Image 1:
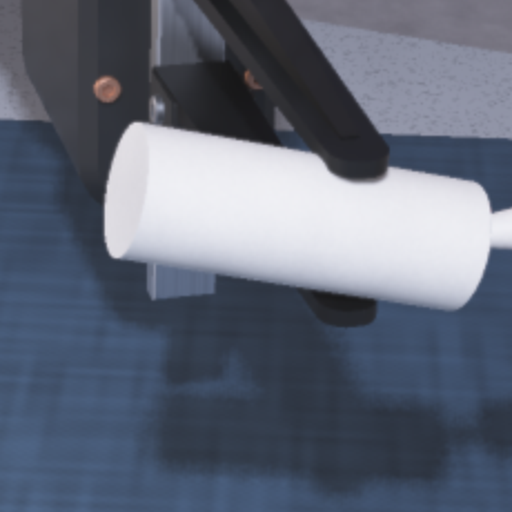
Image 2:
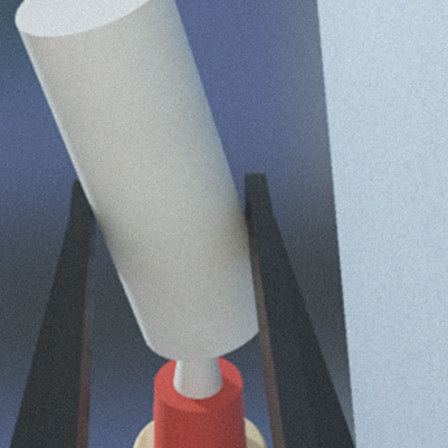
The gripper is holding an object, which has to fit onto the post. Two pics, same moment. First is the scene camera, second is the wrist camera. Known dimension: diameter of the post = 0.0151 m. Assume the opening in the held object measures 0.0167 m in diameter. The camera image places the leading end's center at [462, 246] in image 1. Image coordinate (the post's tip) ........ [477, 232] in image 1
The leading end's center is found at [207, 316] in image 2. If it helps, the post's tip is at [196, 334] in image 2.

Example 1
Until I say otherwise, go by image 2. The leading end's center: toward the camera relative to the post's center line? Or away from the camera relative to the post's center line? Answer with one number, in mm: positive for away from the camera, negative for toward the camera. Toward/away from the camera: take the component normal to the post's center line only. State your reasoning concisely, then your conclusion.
Image 2: leading end at [207, 316], post at [196, 334]
Image 1: leading end at [462, 246], post at [477, 232]
Let g be the gap along the axis, d the offset away from image 2's camera, and s the offset to the right in image 2
s ≈ 1.7 mm
In image 2 it looks 2.6 mm out along the axis: 0.78 g + 0.63 d = 2.6
In image 1 it looks 2.4 mm out along the axis: 0.94 g - 0.3 d + 0.17 s = 2.4
Solving: g = 2.6 mm, d = 1.0 mm
=> 1.0
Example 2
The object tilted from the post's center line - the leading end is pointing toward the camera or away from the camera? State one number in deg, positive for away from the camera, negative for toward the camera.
1
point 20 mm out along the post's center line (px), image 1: [353, 244]
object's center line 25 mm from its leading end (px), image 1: [313, 221]
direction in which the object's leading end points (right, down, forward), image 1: [0.95, 0.11, 0.31]
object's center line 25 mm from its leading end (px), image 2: [158, 183]
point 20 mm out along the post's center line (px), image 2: [193, 224]
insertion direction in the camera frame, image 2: [0.03, 0.83, 0.55]
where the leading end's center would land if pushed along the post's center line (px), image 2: [207, 329]
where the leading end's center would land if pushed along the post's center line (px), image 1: [478, 245]
